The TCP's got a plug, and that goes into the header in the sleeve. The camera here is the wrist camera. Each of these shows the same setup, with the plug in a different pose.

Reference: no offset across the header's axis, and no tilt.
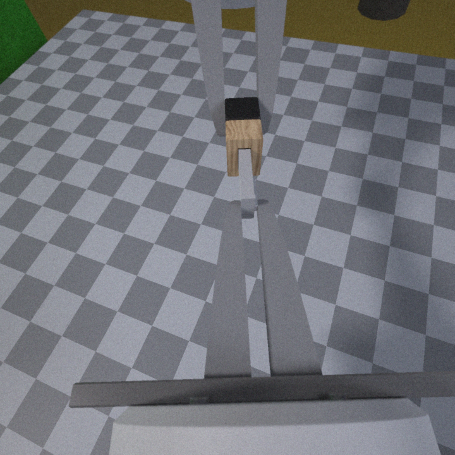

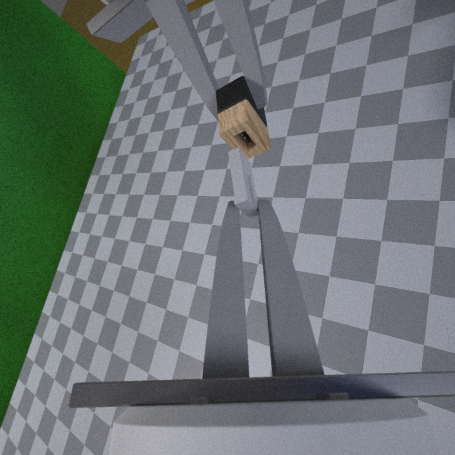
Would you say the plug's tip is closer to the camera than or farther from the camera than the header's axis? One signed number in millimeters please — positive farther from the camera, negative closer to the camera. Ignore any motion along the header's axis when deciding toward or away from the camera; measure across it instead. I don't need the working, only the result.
-2
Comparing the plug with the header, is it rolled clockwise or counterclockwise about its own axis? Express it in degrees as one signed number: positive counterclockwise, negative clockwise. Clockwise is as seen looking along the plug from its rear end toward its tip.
-4
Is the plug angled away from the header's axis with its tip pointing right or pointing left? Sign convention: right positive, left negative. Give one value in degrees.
-2
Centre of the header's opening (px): (246, 141)
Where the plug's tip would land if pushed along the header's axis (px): (237, 140)

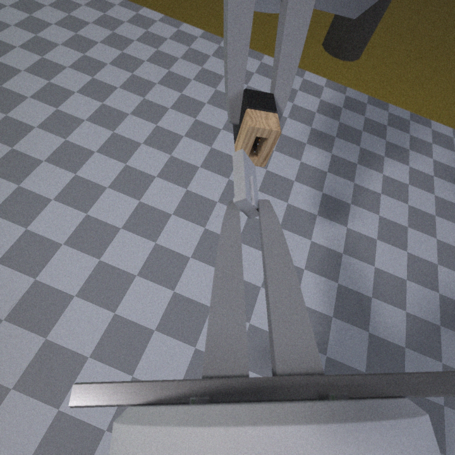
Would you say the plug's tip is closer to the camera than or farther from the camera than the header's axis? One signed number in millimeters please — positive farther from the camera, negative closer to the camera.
-3
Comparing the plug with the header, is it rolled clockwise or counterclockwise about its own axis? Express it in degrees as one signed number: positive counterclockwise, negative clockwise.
+42
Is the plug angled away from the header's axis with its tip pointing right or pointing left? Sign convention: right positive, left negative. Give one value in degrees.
+1
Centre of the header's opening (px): (257, 148)
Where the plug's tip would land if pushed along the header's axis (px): (242, 145)
